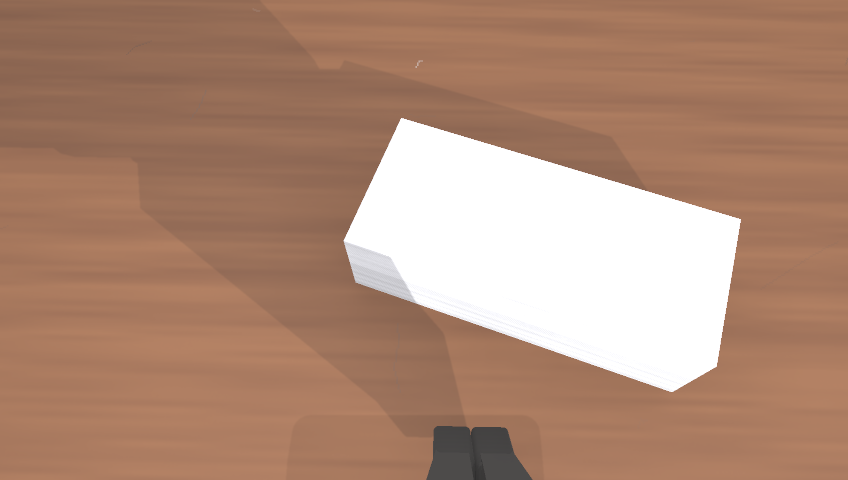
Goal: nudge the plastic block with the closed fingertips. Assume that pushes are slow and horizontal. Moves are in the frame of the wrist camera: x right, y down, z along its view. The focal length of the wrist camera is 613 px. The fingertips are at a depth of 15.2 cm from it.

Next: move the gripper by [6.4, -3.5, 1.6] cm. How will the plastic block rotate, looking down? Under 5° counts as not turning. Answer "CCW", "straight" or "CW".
CCW

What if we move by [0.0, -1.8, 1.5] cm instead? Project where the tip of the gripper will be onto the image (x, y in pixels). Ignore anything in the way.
[465, 375]
